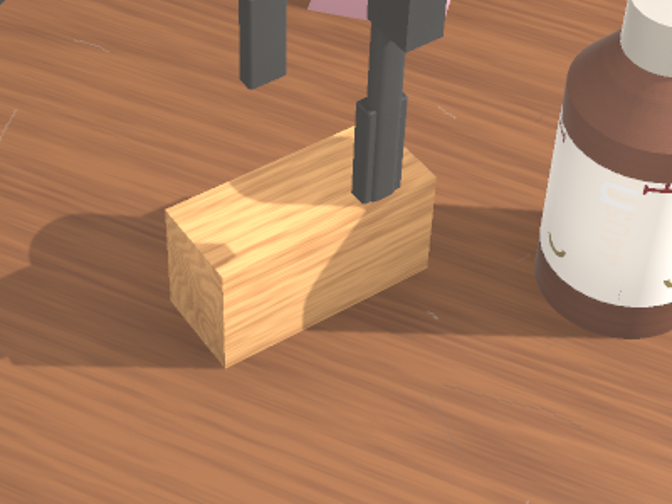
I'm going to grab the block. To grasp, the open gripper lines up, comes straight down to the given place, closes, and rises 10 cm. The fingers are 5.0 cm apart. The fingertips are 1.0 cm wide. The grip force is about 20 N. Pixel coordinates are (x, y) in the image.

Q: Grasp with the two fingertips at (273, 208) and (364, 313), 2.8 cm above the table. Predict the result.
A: A finger hits the block on the way in.
